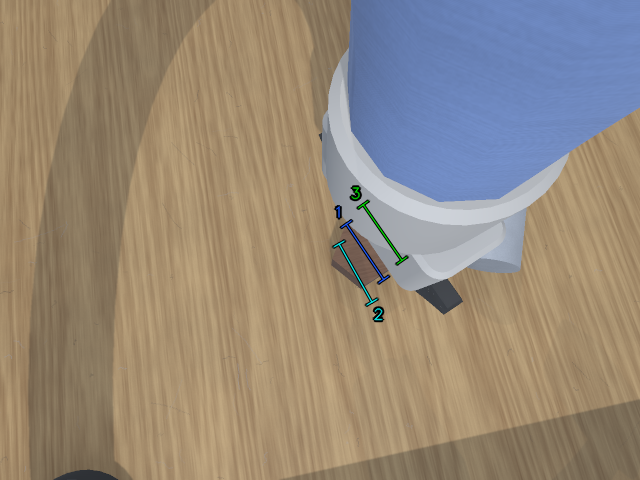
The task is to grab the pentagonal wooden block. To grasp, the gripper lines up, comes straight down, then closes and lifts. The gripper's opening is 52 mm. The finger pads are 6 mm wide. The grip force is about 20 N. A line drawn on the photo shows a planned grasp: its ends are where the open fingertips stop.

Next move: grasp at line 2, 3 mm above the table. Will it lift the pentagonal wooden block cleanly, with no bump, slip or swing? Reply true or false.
false

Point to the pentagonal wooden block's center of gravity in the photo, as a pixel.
(363, 253)
